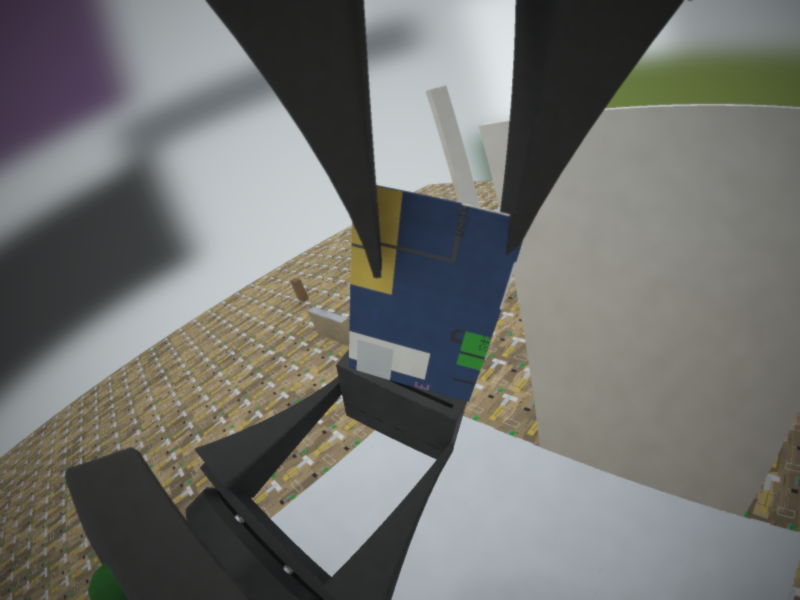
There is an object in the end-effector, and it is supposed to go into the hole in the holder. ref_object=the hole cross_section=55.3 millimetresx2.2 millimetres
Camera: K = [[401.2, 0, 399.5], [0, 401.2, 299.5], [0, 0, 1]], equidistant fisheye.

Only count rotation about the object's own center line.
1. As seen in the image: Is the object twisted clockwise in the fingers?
Yes
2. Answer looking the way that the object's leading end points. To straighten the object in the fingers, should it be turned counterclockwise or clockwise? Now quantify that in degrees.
Counterclockwise, 17°
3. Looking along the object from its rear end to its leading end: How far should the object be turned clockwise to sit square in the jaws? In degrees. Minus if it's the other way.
-17
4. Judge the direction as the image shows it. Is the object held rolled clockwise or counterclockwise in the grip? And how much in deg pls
Clockwise, 17°
